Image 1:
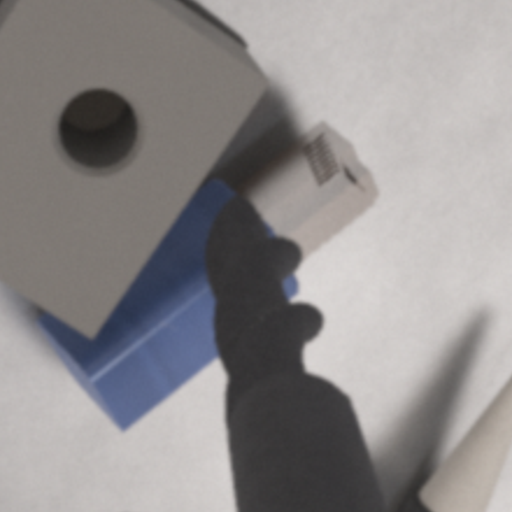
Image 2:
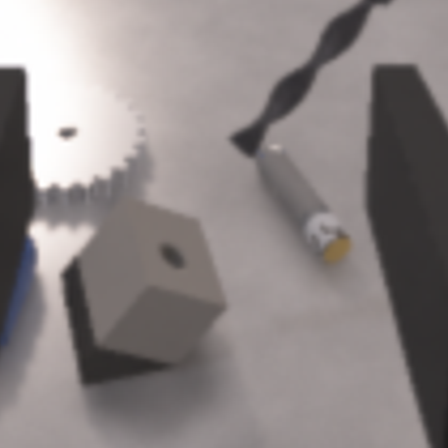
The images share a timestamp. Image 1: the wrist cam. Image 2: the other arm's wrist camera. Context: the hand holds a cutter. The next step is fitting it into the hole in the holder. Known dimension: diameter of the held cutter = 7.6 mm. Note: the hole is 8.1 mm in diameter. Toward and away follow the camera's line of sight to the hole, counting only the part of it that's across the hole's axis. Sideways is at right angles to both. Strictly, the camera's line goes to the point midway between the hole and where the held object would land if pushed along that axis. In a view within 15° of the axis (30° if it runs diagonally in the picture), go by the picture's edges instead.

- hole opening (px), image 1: [98, 130]
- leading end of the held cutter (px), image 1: [248, 238]
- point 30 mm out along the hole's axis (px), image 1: [110, 193]
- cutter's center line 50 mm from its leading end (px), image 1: [292, 433]
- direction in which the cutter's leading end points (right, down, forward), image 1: [0.05, -0.37, 0.93]
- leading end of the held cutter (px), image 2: [240, 148]
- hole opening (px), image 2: [174, 255]
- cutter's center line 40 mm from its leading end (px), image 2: [346, 26]
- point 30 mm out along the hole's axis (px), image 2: [240, 177]
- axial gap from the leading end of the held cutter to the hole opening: 41.0 mm
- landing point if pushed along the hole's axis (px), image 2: [147, 260]
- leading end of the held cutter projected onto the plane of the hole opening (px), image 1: [205, 144]
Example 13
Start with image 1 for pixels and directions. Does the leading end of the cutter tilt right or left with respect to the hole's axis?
right
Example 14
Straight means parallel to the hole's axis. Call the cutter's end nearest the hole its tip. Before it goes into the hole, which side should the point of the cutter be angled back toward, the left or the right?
It should be angled back toward the left.
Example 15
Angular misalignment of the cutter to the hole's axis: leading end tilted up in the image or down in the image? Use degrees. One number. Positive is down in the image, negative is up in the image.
0.5
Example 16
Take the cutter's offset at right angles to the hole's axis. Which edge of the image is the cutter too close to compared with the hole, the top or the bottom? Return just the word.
bottom
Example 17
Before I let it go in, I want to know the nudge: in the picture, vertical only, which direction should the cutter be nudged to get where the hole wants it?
Up
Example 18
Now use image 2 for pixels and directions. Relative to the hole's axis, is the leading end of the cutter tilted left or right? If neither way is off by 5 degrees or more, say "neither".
neither
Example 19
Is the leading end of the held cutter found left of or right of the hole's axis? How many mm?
left, 4.6 mm
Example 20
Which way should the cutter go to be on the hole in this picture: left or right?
right
